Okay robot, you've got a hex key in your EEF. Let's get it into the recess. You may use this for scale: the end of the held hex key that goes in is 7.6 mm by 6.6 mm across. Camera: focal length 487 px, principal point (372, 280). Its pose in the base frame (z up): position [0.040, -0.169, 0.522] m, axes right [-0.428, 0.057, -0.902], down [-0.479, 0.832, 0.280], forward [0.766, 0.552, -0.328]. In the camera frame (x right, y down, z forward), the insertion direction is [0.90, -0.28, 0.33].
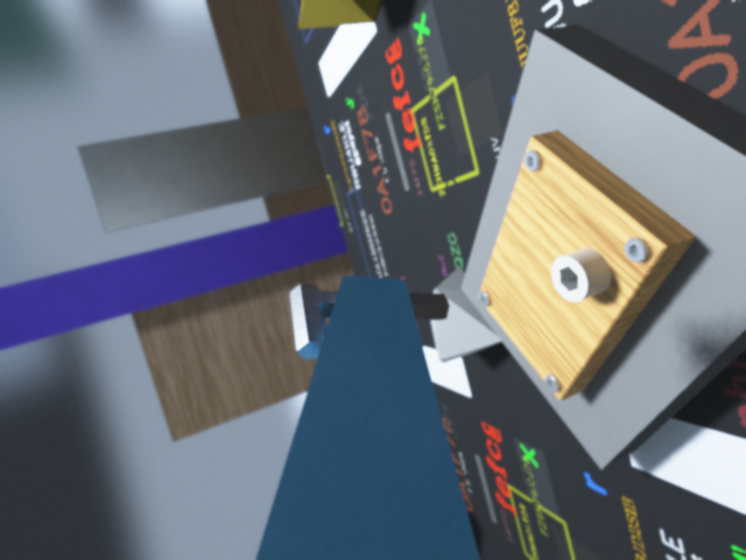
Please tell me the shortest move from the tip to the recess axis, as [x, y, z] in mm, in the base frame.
[-0.7, 5.2, 0.0]
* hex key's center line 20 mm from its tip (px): (373, 306)
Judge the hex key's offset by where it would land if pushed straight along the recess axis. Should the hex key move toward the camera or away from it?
away
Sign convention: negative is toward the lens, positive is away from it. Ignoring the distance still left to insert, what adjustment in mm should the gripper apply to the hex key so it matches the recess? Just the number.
3.0
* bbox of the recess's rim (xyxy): [559, 266, 578, 291]
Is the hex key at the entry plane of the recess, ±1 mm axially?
no
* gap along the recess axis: 43.5 mm
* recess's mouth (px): (568, 279)
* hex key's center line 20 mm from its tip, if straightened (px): (376, 330)
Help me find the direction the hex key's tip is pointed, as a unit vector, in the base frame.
[-0.16, 0.27, -0.95]
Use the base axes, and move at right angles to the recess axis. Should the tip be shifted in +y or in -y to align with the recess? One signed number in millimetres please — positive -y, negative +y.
-5.2
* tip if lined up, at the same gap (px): (445, 324)
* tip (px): (443, 307)
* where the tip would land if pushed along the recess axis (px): (569, 263)
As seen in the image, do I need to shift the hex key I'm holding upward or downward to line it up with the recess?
downward
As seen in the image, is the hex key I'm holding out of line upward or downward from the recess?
upward
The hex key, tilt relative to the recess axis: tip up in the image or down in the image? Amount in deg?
18 degrees down
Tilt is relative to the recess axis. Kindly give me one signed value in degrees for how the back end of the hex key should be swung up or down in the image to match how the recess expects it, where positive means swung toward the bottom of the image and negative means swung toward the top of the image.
+18°
